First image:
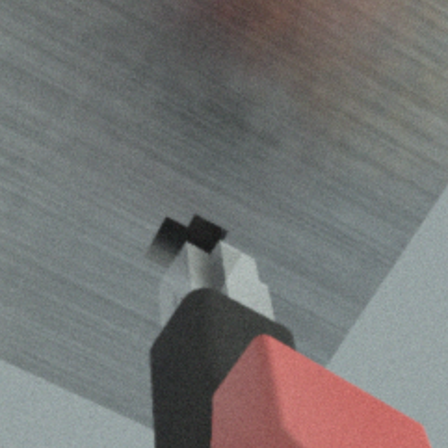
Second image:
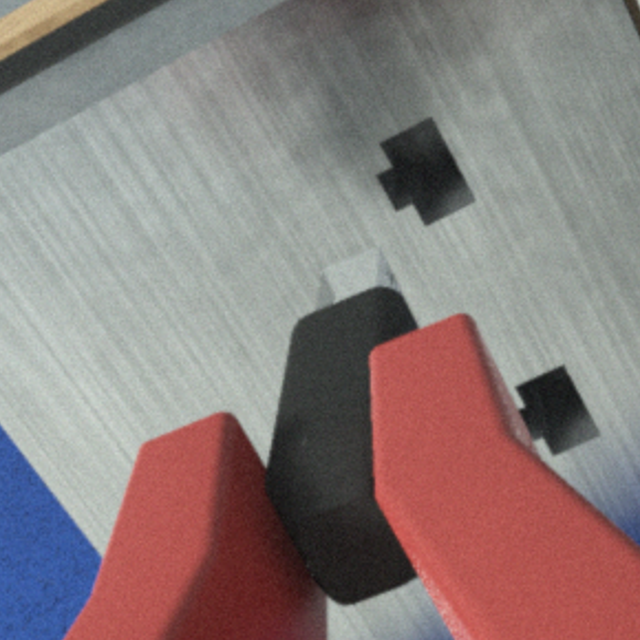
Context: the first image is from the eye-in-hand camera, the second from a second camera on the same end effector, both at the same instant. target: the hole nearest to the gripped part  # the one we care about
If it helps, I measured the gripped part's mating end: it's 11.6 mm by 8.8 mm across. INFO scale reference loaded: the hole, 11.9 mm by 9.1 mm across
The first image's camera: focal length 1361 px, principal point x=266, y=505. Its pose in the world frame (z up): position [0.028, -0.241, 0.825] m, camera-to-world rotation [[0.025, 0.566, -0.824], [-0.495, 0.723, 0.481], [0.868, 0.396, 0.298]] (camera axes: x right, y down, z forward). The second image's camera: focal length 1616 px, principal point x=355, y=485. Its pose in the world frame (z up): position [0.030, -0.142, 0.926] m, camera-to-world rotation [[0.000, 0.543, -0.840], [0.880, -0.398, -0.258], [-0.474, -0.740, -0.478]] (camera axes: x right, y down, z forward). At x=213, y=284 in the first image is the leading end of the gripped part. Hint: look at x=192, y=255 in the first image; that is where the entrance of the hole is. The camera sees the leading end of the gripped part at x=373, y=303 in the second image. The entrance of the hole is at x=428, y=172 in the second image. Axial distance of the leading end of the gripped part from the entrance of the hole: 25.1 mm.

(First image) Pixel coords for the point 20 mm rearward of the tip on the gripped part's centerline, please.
x=225, y=369
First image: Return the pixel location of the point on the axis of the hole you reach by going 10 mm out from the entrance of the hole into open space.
x=191, y=286
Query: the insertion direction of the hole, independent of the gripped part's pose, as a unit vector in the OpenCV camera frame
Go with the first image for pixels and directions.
[-0.02, -0.57, 0.82]
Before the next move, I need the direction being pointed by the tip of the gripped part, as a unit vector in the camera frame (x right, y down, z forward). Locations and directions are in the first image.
[-0.10, -0.60, 0.79]
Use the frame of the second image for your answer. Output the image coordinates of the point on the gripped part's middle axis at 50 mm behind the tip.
x=355, y=542
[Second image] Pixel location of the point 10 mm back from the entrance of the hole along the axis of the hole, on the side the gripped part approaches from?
x=431, y=206
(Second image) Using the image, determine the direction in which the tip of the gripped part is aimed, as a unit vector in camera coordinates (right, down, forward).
[0.04, -0.48, 0.88]
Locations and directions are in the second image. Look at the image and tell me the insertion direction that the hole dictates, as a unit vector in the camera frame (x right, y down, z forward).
[0.00, -0.54, 0.84]
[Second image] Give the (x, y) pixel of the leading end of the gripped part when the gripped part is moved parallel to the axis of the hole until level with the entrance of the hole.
x=371, y=209
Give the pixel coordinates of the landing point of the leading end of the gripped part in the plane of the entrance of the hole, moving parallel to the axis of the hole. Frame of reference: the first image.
x=214, y=205
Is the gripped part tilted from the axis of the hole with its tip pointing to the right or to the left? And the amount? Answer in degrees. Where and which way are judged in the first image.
left, 4 degrees
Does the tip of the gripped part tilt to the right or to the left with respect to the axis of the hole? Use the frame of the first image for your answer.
left
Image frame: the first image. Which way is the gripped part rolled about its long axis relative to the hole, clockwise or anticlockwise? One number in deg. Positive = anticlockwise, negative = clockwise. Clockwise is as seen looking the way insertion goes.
-3
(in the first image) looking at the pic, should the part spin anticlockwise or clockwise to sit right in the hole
anticlockwise
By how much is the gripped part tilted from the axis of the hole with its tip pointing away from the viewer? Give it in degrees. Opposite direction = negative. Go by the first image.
-2
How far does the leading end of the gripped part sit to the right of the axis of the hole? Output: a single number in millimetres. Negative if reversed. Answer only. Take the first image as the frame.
2.8
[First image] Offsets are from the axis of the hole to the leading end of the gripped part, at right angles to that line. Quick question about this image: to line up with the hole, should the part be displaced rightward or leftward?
It should be displaced leftward.
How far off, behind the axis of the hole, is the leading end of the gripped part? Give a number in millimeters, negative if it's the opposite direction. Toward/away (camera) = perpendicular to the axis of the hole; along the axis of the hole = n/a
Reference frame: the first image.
-7.6
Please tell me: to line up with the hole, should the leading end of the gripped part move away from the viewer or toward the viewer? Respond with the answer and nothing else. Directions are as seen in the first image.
away
